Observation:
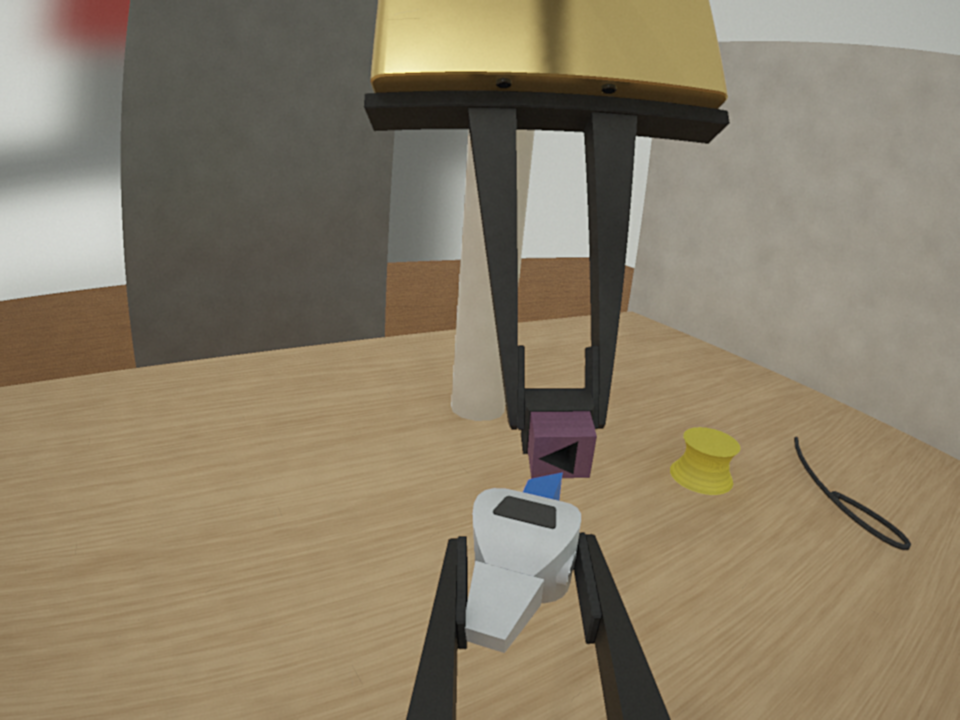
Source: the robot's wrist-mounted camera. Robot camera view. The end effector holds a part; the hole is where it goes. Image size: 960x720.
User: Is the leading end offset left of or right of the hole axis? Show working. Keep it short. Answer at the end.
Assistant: Leading end at (550, 483), hole at (563, 458)
Gap along the axis ≈ 9.0 mm
Pushed straight in, it lands at (546, 462)
Its miss has a component of 16.9 px left
Scale that way ≈ 3.44 px/mm
Offset = 16.9 / 3.44 = 4.9 mm
Final answer: left
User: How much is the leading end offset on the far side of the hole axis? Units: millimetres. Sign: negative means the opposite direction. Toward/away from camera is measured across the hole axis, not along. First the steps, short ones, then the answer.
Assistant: Leading end at (550, 483), hole at (563, 458)
Gap along the axis ≈ 9.0 mm
Pushed straight in, it lands at (546, 462)
Its miss has a component of 1.2 px away from the camera
Scale that way ≈ 2.57 px/mm
Offset = 1.2 / 2.57 = 0.5 mm
Final answer: 0.5
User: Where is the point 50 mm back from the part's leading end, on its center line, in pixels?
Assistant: (487, 632)
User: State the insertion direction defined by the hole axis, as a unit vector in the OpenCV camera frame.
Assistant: [-0.01, -0.50, 0.86]
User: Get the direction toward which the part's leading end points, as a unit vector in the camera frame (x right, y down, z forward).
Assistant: [0.36, -0.49, 0.79]
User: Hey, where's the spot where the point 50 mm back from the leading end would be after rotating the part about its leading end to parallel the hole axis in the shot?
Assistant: (573, 639)
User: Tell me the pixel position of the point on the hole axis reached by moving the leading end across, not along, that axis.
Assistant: (567, 479)
